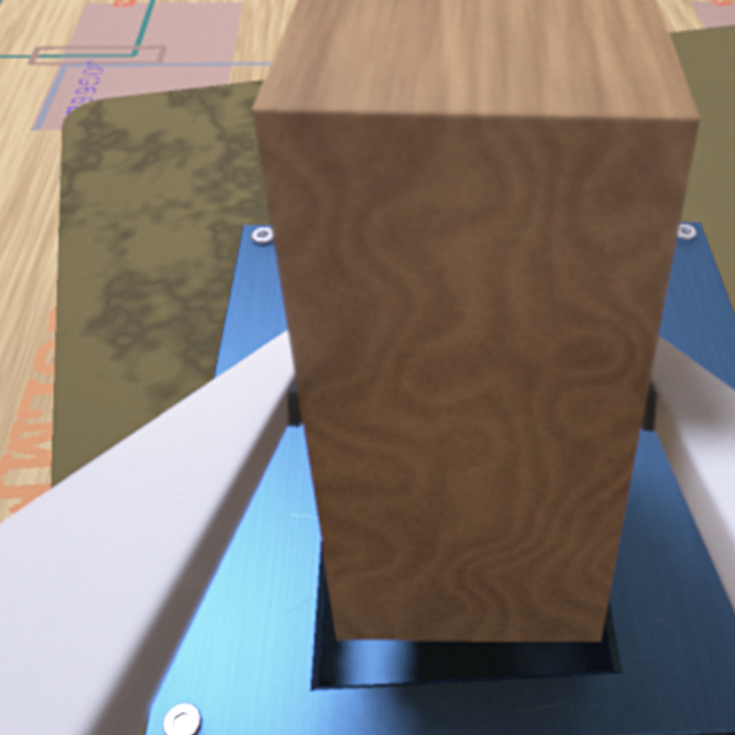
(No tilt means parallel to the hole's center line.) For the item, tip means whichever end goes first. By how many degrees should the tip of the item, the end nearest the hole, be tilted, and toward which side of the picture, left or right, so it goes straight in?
2° to the left
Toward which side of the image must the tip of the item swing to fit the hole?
Left
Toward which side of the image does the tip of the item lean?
Right
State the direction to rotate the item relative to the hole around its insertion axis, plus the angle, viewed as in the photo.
counterclockwise, 4°
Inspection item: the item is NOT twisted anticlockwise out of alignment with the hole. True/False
True
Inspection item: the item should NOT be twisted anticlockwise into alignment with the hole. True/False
False
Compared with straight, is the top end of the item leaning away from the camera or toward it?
Away
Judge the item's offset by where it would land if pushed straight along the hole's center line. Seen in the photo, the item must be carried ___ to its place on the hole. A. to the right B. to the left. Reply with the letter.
B
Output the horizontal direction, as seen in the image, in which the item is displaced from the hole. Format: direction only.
right
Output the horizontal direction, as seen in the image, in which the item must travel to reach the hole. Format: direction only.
left
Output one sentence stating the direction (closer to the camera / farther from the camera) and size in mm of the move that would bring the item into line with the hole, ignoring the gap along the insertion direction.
Move it 1 mm closer to the camera.
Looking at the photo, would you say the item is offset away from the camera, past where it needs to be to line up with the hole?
Yes
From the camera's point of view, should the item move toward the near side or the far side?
Toward the near side.
